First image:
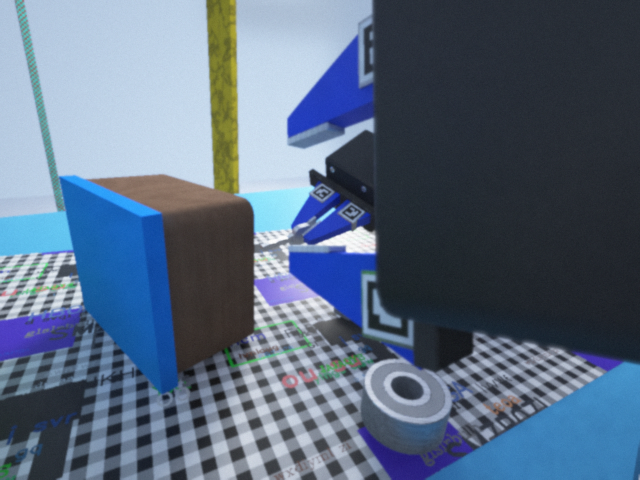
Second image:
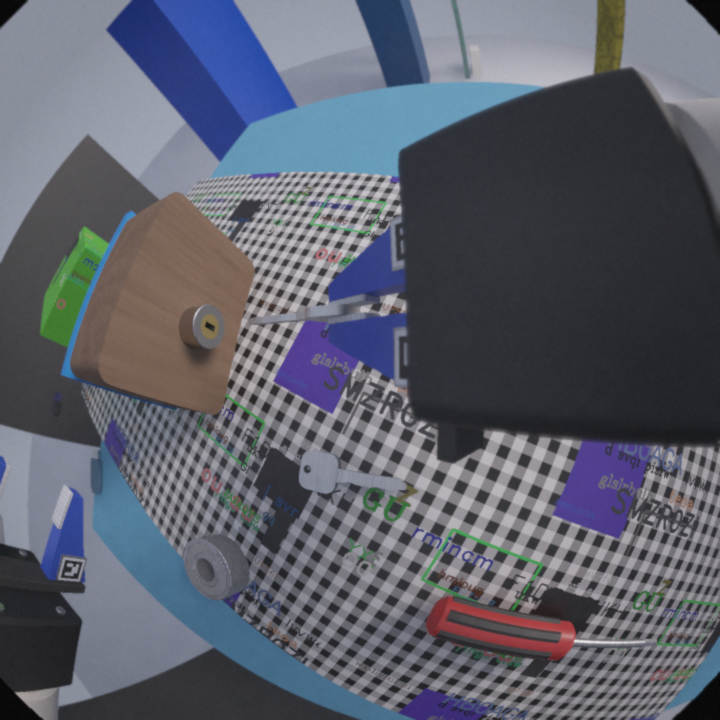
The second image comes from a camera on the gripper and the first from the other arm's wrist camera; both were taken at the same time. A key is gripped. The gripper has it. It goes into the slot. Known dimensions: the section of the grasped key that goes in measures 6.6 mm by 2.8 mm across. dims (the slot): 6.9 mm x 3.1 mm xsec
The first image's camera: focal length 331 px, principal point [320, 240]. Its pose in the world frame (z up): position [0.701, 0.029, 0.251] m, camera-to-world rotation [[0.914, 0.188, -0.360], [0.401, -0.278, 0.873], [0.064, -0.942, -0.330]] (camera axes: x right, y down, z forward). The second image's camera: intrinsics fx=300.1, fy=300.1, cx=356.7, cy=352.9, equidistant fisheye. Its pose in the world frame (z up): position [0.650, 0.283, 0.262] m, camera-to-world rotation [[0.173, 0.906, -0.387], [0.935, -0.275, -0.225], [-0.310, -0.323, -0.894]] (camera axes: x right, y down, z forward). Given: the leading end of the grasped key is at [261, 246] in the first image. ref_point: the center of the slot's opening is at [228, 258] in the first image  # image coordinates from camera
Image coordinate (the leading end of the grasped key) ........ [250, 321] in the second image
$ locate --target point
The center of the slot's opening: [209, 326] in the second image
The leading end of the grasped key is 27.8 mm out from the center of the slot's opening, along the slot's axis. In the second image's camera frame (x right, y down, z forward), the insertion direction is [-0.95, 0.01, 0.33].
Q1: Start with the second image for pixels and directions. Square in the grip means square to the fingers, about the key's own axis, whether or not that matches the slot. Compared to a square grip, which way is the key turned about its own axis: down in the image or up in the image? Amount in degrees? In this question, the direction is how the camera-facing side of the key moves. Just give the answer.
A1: 0 degrees

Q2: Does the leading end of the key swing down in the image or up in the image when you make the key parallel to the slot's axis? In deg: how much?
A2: 1 degree up

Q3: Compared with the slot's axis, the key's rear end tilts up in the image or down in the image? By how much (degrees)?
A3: 1 degree up

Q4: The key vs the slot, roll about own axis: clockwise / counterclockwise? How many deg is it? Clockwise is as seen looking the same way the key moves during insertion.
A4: 19 degrees counterclockwise

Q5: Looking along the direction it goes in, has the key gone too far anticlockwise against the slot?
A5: Yes

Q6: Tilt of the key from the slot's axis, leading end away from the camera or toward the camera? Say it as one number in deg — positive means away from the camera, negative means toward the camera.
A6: -1
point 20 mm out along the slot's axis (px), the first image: [252, 251]
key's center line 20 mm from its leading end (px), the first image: [281, 240]
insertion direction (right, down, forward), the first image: [-0.64, 0.21, -0.73]
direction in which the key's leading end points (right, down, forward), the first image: [-0.63, 0.22, -0.75]
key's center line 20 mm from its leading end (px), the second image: [287, 317]
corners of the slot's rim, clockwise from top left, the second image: [206, 321], [215, 326], [213, 332], [204, 326]
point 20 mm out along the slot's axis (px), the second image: [238, 324]
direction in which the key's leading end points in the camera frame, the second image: [-0.95, 0.03, 0.32]
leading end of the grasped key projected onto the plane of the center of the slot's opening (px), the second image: [208, 325]
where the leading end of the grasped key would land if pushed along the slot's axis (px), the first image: [227, 256]
